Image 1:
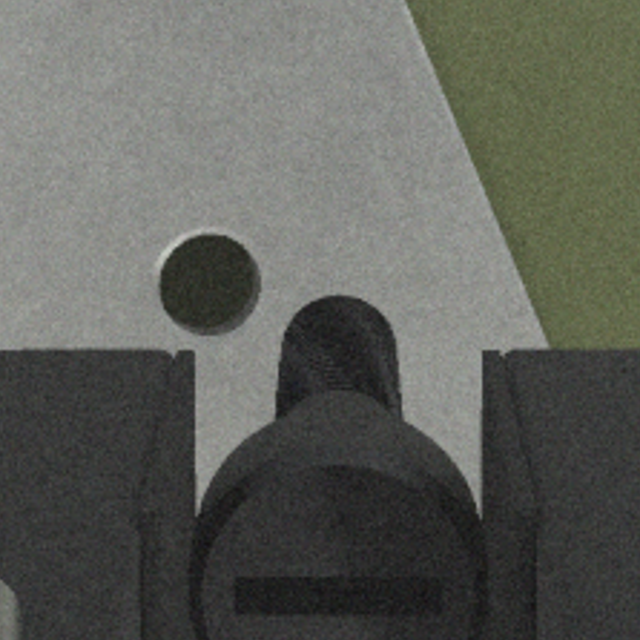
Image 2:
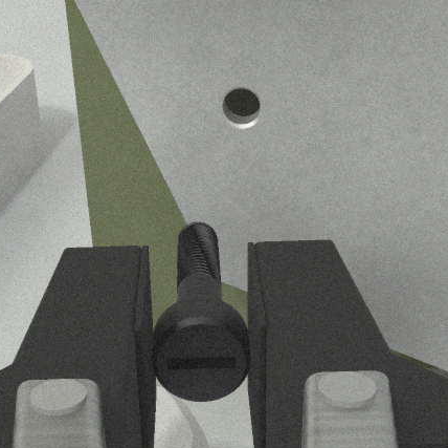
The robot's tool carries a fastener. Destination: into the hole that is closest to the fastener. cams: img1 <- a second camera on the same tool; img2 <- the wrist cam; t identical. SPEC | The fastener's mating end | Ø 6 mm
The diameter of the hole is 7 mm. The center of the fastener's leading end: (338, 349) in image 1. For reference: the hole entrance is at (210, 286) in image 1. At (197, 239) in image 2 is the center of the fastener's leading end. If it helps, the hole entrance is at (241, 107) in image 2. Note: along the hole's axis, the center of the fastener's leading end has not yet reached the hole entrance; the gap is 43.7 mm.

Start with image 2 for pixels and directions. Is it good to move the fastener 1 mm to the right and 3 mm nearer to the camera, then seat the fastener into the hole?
No. Swing the fastener's tail end 7 degrees to the left and 9 degrees further from the camera, pivoting on its leading end. Then make that move, and guide it straight in.
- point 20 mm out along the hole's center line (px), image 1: (247, 328)
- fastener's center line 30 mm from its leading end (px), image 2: (200, 342)
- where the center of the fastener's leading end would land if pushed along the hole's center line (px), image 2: (232, 119)
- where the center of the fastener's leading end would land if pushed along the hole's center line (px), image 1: (235, 251)
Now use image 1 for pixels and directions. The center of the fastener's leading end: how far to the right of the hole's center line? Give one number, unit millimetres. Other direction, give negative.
+2
